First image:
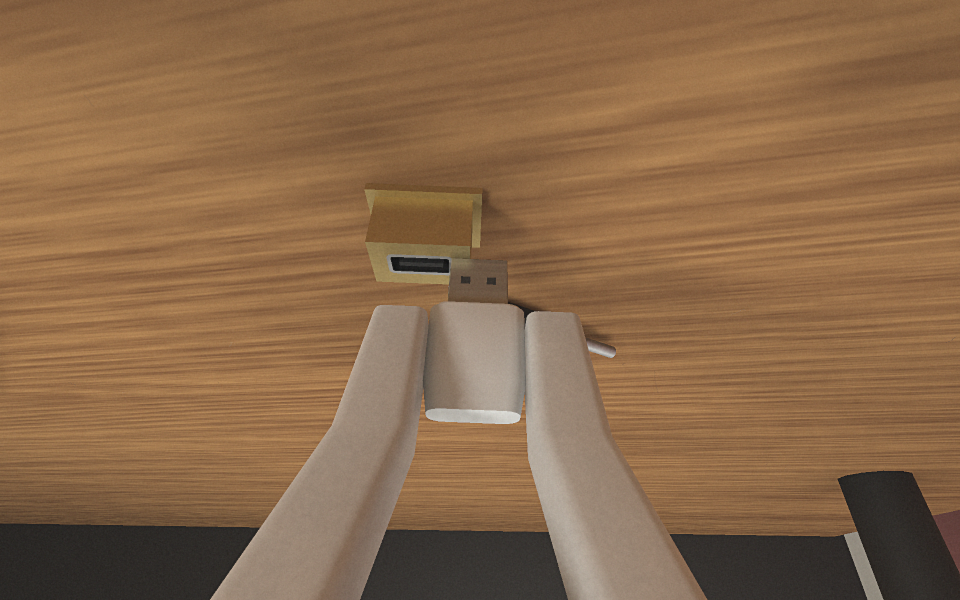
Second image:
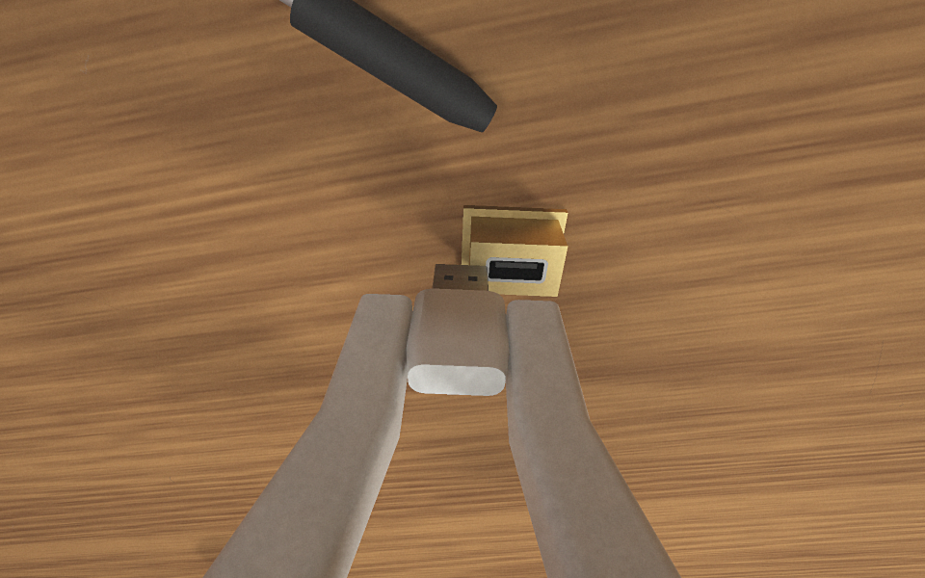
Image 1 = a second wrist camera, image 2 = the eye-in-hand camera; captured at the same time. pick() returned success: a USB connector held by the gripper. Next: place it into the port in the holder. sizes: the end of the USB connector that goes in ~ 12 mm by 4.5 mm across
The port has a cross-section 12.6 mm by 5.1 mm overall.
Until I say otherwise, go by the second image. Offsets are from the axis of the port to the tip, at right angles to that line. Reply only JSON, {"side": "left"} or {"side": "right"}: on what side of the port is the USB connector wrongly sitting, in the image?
{"side": "left"}

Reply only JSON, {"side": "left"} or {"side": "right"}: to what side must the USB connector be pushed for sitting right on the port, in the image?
{"side": "right"}
